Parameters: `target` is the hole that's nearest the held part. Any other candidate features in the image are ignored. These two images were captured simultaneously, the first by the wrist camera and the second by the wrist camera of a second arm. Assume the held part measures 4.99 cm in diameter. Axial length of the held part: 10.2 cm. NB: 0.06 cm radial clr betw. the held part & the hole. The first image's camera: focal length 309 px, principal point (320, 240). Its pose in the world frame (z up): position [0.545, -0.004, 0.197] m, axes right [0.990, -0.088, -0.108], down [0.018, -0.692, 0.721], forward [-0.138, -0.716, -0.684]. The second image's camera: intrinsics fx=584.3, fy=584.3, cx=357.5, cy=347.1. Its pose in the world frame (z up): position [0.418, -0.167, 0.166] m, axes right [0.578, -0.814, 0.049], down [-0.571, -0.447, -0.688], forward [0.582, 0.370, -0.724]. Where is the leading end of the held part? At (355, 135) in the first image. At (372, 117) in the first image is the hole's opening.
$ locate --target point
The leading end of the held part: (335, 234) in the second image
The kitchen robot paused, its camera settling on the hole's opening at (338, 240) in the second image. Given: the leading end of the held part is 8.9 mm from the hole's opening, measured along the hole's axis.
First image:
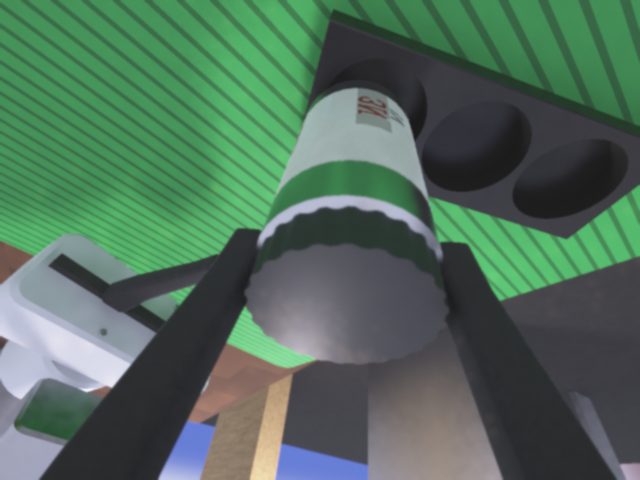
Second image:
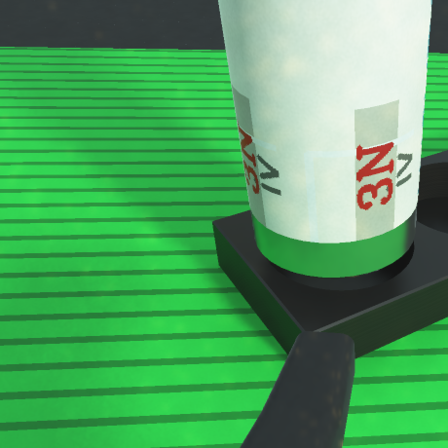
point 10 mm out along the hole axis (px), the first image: (372, 126)
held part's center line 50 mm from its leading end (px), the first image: (351, 193)
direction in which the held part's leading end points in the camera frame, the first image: [0.11, -0.67, 0.73]
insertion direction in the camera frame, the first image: [0.11, -0.72, 0.68]
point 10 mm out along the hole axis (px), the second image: (339, 215)
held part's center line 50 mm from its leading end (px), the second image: (328, 66)
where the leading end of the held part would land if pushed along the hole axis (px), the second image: (334, 257)
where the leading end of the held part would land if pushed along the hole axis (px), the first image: (355, 126)
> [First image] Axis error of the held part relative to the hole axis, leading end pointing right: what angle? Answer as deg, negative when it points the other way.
-0.1
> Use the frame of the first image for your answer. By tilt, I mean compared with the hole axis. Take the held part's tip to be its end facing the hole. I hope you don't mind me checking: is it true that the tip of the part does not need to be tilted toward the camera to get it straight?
No
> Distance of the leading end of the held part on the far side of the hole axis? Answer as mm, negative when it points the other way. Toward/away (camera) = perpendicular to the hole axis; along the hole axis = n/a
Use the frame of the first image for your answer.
4
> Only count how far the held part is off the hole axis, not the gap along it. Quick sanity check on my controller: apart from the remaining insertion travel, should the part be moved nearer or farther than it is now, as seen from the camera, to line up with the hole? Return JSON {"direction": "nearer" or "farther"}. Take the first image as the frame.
{"direction": "nearer"}
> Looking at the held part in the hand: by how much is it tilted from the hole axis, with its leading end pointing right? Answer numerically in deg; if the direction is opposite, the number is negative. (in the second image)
3.2
